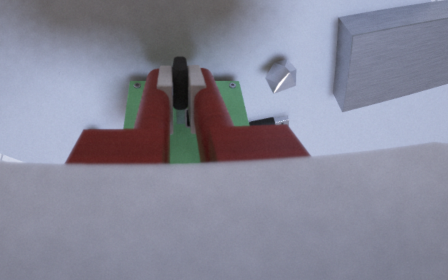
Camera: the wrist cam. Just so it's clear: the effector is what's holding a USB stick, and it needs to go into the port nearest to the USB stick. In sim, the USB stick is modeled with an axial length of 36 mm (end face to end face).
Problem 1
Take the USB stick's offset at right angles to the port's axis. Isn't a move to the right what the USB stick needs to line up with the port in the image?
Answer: Yes
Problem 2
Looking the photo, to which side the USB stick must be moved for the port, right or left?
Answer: Right
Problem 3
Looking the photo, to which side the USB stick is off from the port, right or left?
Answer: Left
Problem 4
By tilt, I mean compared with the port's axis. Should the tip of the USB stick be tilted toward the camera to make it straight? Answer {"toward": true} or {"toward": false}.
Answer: {"toward": false}
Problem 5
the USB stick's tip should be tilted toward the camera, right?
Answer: no
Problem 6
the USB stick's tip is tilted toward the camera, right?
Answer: yes
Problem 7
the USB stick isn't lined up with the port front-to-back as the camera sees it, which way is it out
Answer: forward, toward the camera
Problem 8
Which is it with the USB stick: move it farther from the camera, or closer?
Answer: Move it farther from the camera, 2.3 mm.
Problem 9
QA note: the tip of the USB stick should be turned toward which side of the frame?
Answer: Left
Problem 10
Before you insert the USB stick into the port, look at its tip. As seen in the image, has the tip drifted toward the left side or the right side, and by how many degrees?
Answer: The right side, 2 degrees
